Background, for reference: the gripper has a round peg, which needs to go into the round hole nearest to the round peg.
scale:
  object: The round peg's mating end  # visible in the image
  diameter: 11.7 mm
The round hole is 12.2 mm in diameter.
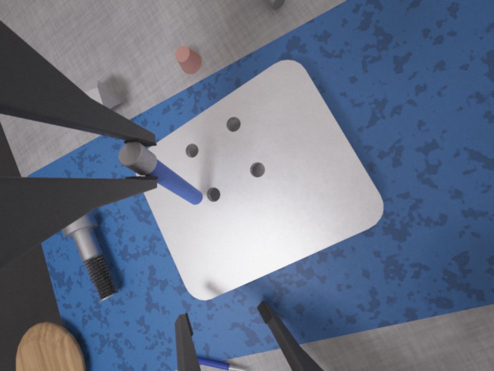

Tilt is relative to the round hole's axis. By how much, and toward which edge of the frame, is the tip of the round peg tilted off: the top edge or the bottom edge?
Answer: 19° toward the bottom edge

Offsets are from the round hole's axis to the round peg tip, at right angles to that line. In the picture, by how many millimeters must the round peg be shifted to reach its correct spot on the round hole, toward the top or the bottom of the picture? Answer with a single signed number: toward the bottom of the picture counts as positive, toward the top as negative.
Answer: -1.4 mm

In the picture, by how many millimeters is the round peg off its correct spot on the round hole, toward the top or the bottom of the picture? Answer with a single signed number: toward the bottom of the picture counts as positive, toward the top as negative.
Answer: +1.4 mm

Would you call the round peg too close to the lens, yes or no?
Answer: No

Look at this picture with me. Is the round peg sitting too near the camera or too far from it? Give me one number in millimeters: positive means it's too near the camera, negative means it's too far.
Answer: -8.7 mm

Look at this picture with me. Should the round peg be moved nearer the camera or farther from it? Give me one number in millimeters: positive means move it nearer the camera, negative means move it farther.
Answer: +8.7 mm
